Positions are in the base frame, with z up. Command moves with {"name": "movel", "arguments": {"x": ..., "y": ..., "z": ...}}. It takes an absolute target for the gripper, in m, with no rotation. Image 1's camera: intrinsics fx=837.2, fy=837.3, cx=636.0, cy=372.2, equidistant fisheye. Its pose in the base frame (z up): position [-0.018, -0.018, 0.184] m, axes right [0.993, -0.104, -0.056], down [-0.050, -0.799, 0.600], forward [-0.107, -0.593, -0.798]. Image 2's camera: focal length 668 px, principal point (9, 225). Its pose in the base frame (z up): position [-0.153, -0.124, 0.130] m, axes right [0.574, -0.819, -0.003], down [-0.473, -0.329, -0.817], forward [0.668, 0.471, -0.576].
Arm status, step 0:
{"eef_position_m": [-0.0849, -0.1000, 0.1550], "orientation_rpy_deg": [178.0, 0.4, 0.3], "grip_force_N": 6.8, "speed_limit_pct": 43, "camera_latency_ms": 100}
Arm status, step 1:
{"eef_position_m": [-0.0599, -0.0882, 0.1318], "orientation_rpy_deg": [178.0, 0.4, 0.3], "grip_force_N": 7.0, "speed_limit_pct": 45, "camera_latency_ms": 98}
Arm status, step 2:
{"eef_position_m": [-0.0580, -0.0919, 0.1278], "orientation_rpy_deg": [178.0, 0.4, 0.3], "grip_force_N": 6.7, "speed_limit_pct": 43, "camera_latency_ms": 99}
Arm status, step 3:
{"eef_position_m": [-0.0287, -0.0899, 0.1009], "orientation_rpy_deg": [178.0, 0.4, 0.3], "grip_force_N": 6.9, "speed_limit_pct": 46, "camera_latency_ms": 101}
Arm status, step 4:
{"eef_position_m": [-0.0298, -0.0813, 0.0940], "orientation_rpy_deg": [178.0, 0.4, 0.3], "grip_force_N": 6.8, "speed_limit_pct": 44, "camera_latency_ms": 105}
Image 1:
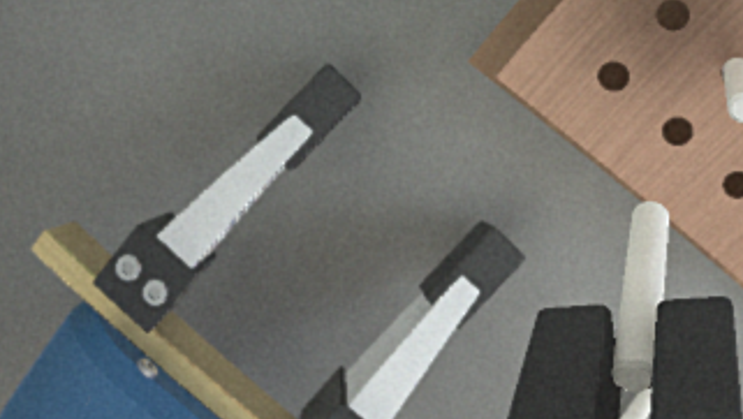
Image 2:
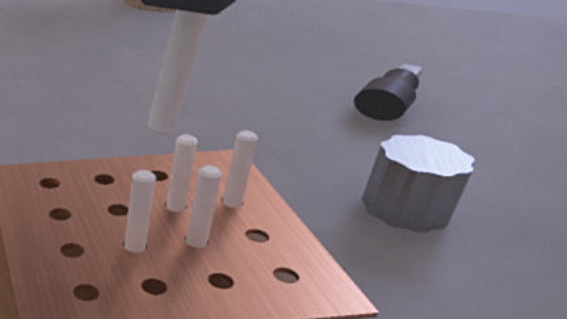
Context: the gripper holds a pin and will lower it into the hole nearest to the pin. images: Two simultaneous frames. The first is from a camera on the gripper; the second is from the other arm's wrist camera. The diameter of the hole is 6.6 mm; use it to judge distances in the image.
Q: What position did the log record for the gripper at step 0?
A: [-0.0849, -0.1000, 0.1550]
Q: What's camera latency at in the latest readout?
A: 105 ms
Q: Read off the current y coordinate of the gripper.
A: -0.0813 m
